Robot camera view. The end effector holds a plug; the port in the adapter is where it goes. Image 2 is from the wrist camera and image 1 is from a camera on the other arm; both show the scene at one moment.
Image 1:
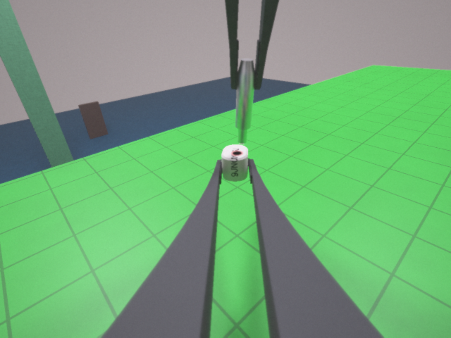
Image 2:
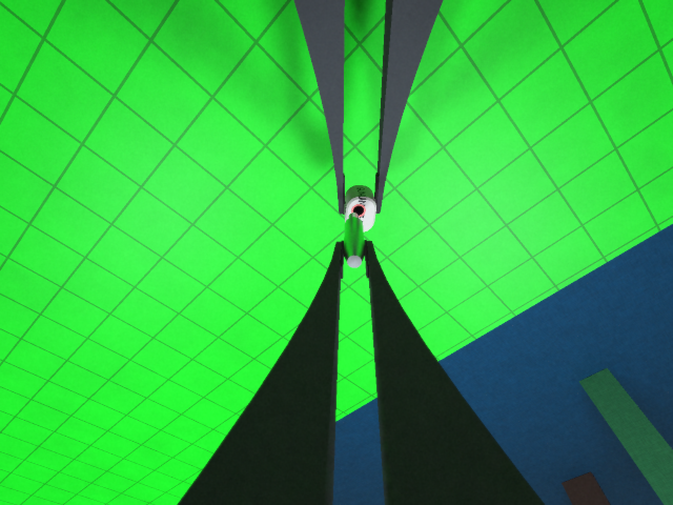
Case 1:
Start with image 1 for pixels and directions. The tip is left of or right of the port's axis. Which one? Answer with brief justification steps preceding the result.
Tip at (241,142), port at (237,153)
Gap along the axis ≈ 6.9 mm
Pushed straight in, it lands at (242,153)
Its miss has a component of 5.0 px right
Scale that way ≈ 1.6 px/mm
Offset = 5.0 / 1.6 = 3.1 mm
So: Right
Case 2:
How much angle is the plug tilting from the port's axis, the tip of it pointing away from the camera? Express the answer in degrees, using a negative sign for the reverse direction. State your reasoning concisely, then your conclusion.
If it were straight, the plug would be seen about 67° from end-on
It's seen about 61° from end-on
Its tail end leans 67 - 61 = 6° closer to the camera, so its tip points farther from the camera
So: 6
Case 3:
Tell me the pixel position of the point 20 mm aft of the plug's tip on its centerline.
(243,111)
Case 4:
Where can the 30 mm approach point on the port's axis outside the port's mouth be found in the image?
(236,105)
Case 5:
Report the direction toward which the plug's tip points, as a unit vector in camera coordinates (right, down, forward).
[-0.01, 0.82, 0.57]
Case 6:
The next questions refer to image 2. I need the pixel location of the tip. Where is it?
(353,216)
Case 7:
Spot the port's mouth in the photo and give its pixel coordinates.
(358,210)
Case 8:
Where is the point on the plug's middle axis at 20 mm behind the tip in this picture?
(353,233)
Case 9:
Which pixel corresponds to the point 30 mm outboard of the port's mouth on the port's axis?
(363,240)
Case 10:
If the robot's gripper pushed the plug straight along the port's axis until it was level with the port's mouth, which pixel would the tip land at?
(352,210)
